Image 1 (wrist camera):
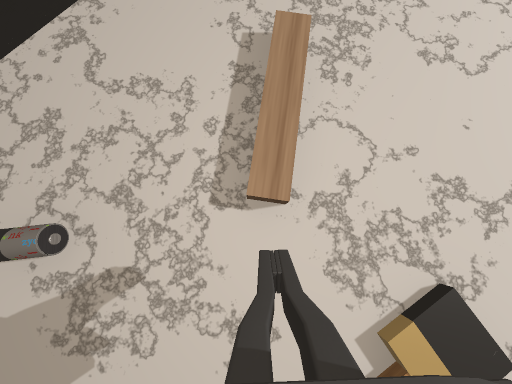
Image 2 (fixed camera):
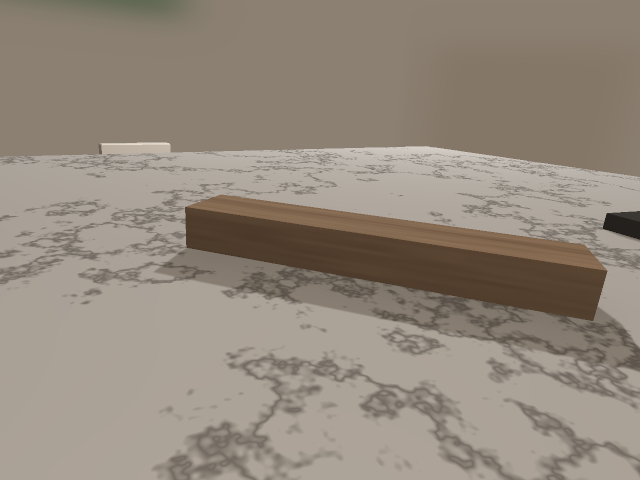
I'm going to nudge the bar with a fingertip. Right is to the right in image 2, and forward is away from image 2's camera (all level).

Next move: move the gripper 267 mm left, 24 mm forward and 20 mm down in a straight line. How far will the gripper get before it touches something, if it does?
All the way
